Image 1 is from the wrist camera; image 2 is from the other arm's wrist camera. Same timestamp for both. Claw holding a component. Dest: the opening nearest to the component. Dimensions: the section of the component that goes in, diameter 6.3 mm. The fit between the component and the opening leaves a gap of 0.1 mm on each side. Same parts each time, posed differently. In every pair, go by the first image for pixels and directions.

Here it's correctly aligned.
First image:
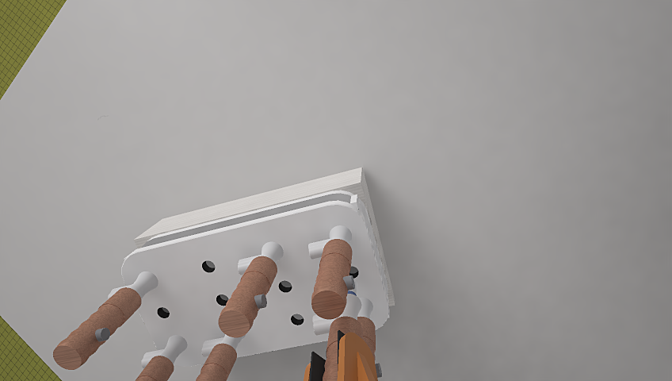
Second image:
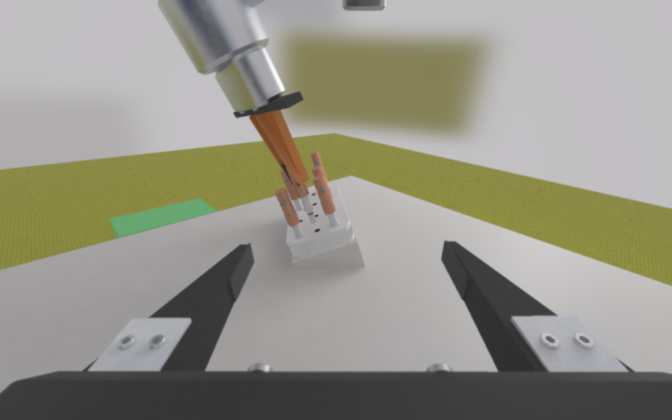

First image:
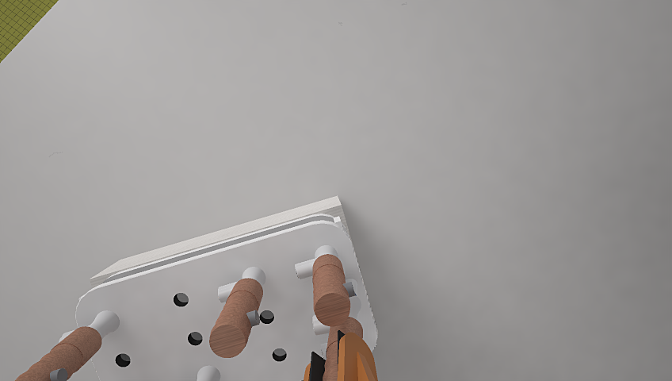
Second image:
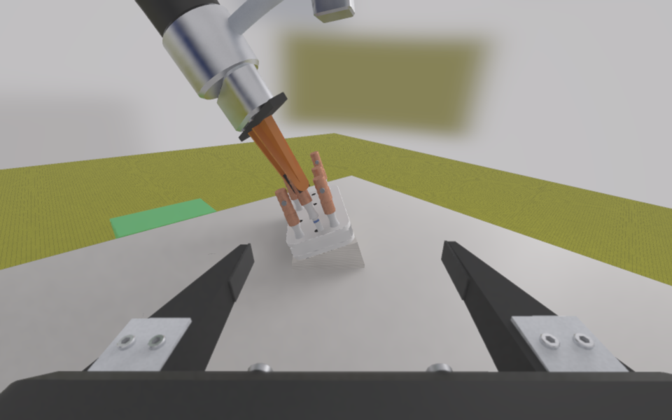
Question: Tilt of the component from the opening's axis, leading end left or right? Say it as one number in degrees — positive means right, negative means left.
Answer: 10
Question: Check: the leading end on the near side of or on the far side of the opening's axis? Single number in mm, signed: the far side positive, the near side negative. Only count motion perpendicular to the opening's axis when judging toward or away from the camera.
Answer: -5.2
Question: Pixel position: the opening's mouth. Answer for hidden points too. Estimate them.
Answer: (337, 295)

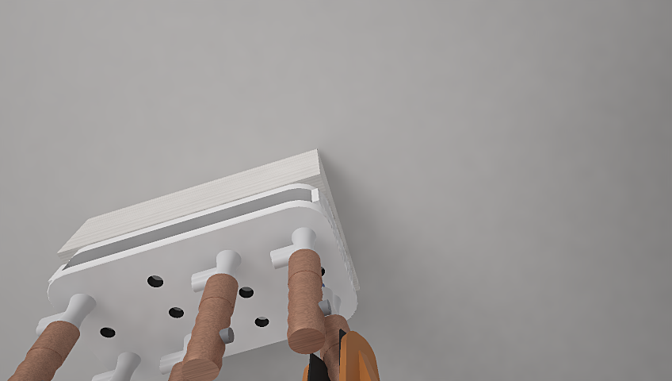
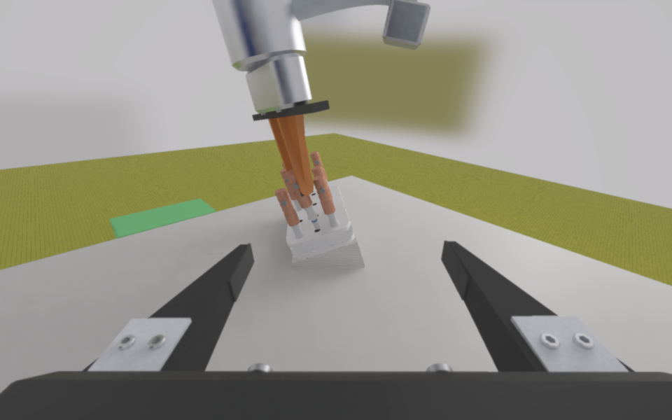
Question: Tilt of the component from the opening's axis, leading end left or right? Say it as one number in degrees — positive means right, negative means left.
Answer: -10
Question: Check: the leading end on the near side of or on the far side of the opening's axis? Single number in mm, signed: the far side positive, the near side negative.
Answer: -1.0
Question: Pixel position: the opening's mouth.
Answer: (317, 271)

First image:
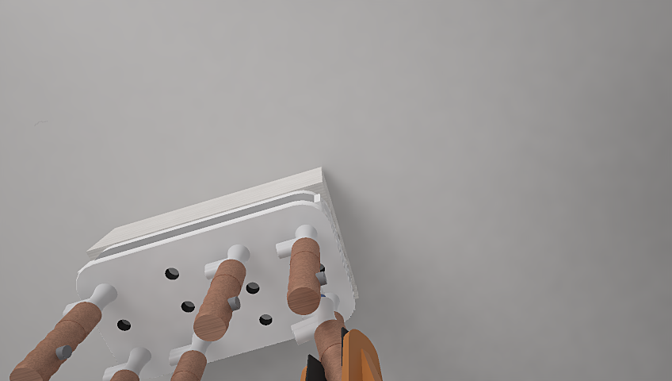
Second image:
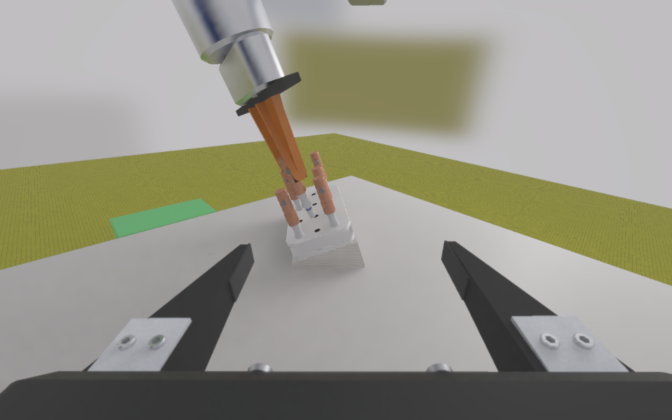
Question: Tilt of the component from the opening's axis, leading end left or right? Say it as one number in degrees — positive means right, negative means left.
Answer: -10
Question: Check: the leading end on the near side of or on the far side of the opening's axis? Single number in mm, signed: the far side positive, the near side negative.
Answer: -0.2
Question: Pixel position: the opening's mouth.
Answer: (318, 269)

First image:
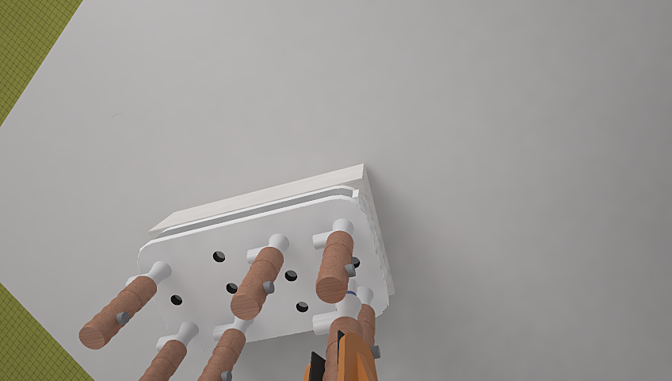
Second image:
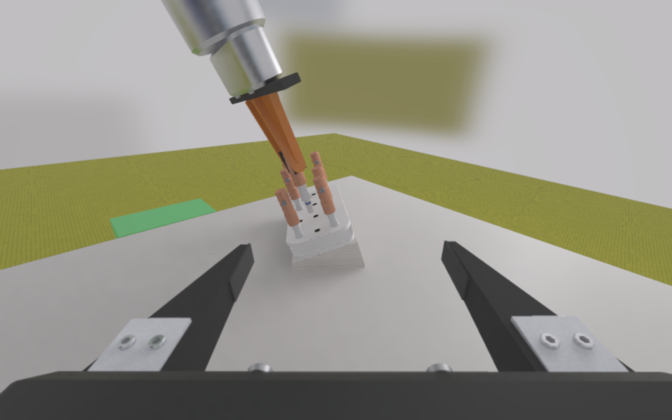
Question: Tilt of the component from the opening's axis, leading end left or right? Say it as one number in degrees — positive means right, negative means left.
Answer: -1
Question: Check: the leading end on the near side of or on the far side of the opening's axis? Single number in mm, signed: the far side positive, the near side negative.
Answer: -1.4
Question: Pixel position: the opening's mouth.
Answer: (353, 262)
